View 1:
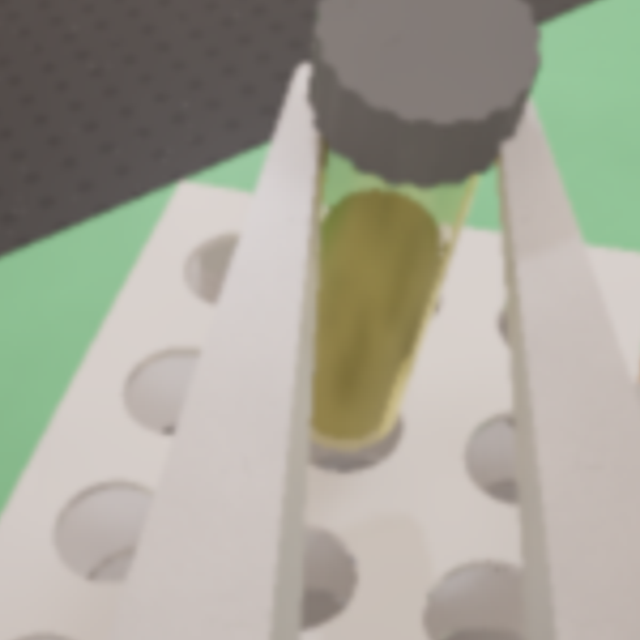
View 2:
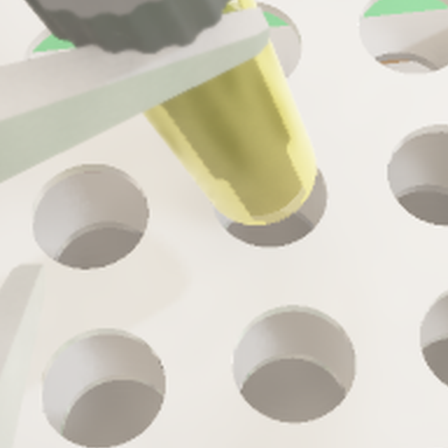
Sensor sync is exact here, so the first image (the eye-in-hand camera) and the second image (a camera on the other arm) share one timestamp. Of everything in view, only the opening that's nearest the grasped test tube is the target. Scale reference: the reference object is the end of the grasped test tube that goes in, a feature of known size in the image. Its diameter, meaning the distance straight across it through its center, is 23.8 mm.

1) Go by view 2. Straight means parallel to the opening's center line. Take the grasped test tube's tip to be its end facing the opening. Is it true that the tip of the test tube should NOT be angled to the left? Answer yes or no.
no
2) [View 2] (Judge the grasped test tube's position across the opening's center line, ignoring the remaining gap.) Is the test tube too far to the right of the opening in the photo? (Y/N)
N
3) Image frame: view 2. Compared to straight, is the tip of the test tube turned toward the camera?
No
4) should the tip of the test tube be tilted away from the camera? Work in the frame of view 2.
no
